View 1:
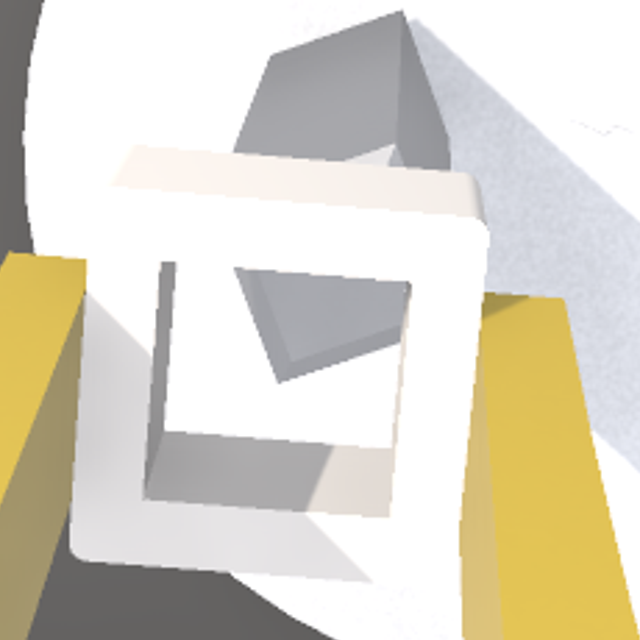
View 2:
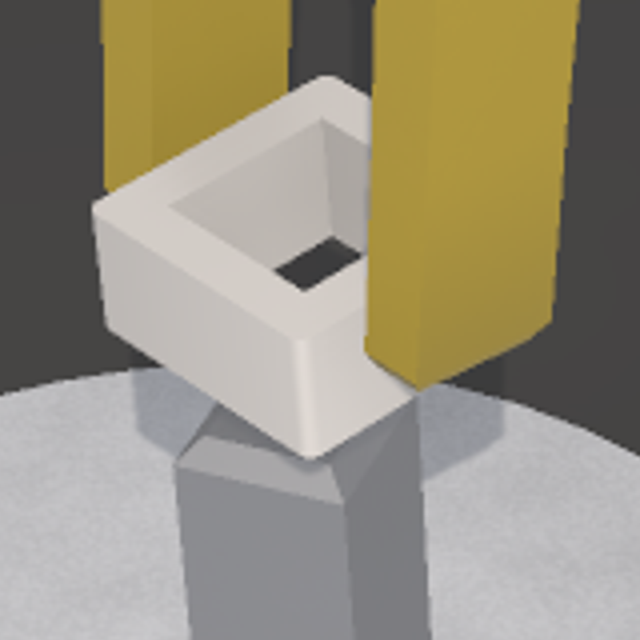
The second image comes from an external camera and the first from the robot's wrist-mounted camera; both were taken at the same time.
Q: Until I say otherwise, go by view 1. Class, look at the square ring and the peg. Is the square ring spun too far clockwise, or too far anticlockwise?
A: clockwise
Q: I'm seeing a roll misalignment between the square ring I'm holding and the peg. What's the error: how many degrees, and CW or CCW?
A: 24.7° CW
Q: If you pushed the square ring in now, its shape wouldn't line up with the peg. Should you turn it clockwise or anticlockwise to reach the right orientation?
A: Turn it anticlockwise.
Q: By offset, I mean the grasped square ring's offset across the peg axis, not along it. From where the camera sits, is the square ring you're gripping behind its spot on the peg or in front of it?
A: Behind
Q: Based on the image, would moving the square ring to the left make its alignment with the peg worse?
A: Yes
